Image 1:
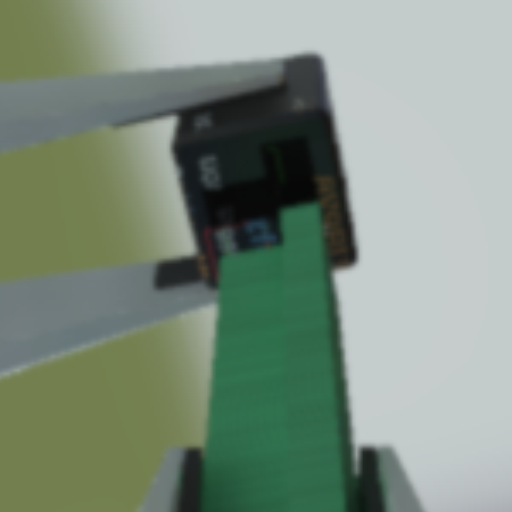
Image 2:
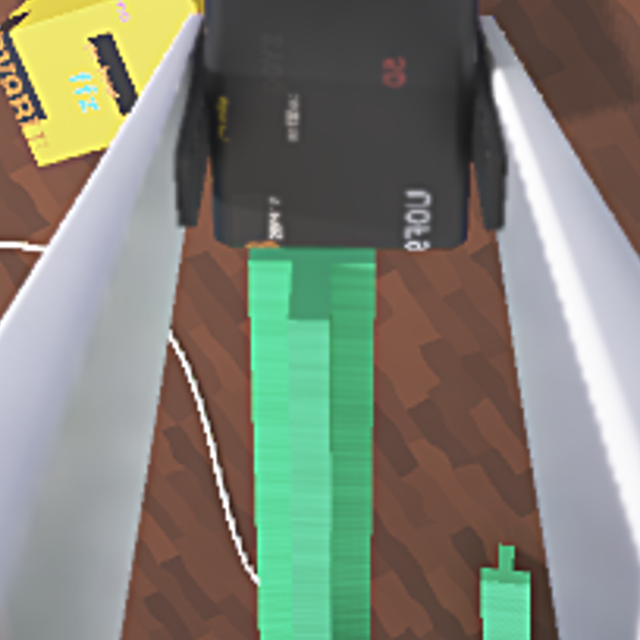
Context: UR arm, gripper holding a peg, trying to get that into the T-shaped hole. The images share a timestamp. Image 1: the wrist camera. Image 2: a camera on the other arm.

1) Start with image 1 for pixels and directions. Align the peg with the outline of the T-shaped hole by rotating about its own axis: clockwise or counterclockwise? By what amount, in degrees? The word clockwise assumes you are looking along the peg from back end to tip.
Clockwise, 1°

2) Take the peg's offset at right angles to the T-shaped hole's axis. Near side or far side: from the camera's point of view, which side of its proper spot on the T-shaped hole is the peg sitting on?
Far side
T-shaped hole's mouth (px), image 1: (261, 199)
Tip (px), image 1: (276, 261)
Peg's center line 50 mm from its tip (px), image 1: (277, 416)
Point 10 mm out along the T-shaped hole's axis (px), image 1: (261, 220)
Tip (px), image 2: (310, 276)
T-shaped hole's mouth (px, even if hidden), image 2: (351, 188)
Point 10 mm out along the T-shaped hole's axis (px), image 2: (351, 250)
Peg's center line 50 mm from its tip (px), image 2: (313, 541)
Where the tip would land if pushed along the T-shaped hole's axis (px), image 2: (310, 181)
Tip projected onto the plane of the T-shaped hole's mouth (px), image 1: (276, 225)
